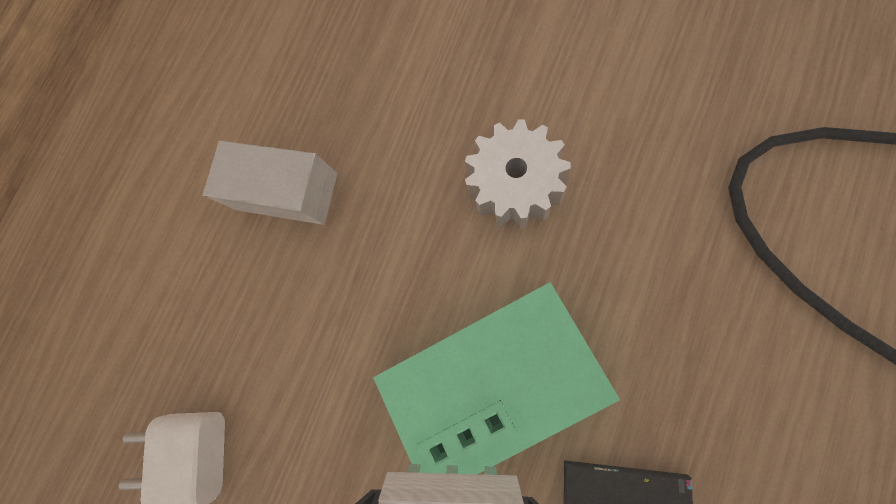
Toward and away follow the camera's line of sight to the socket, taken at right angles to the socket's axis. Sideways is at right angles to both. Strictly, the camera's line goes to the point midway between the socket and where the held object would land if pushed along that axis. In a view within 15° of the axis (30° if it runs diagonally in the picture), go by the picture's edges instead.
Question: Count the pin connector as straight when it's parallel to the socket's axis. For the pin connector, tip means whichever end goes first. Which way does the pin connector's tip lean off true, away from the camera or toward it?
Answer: Toward
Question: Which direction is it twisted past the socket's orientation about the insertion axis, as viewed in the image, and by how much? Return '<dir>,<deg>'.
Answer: clockwise,30
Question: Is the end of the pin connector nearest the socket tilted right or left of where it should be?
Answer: left
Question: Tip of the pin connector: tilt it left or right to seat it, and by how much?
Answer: Right by 11°
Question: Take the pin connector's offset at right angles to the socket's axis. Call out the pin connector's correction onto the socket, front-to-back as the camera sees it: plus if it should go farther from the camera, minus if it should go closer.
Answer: -4.1 mm
